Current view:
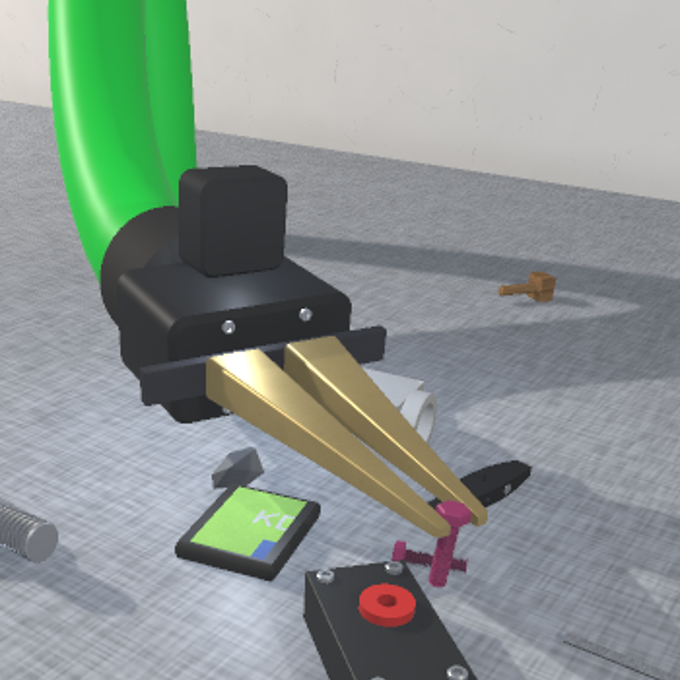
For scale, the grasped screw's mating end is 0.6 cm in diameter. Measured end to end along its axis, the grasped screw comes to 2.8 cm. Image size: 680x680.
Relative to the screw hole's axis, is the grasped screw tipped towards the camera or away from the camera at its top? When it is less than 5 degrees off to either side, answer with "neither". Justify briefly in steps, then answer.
If it were straight, the grasped screw would be seen about 55° from end-on
It's seen about 58° from end-on
Its top leans 58 - 55 = 3° away from the camera, so its tip points towards the camera
Answer: neither

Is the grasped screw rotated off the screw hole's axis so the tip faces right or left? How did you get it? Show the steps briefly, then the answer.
Tip at (436, 582)
20 mm back along its center line: (449, 529)
If it were straight, that would be at (444, 530)
The difference has a component of 5.0 px right
At about 3.3 px/mm, that's 5.0 / 3.3 = 1.5 mm
Its top leans asin(1.5 / 20) = 4° that way, so its tip points left
Answer: Left

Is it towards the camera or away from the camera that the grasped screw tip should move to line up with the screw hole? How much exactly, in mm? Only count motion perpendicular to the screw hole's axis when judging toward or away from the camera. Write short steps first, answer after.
Tip at (436, 582), screw hole at (387, 600)
Gap along the axis ≈ 4.3 mm
Pushed straight in, it lands at (435, 593)
Its miss has a component of 13.2 px away from the camera
Scale that way ≈ 1.85 px/mm
Offset = 13.2 / 1.85 = 7.1 mm
Answer: 7.1 mm towards

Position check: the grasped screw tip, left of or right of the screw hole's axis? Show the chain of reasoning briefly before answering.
Tip at (436, 582), screw hole at (387, 600)
Gap along the axis ≈ 4.3 mm
Pushed straight in, it lands at (435, 593)
Its miss has a component of 46.4 px right
Scale that way ≈ 3.16 px/mm
Offset = 46.4 / 3.16 = 14.7 mm
Answer: Right
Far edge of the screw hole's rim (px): (388, 594)
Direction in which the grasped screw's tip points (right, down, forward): [-0.11, 0.85, 0.52]
